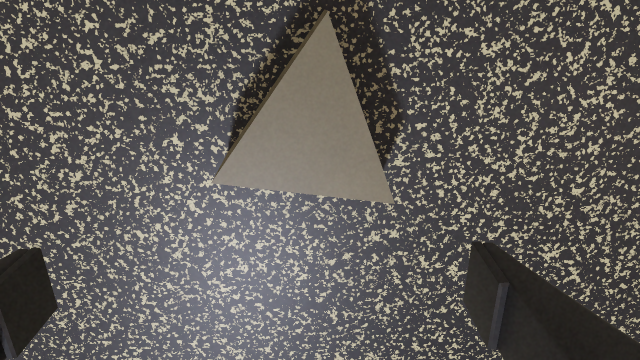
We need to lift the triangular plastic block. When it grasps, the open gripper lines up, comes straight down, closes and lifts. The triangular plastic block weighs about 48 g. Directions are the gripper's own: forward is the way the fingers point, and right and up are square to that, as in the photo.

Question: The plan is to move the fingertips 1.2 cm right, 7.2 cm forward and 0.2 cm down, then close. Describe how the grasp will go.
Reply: It's held firmly, and lifts cleanly.

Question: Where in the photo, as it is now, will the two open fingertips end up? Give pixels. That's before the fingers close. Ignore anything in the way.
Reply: [192, 166] and [435, 163]

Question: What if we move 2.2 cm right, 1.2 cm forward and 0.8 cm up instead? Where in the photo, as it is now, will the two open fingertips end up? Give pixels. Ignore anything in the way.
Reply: [165, 216] and [545, 211]

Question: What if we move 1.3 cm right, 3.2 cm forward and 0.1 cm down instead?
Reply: [158, 213] and [474, 209]

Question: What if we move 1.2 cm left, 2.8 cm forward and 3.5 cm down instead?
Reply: [88, 321] and [383, 316]
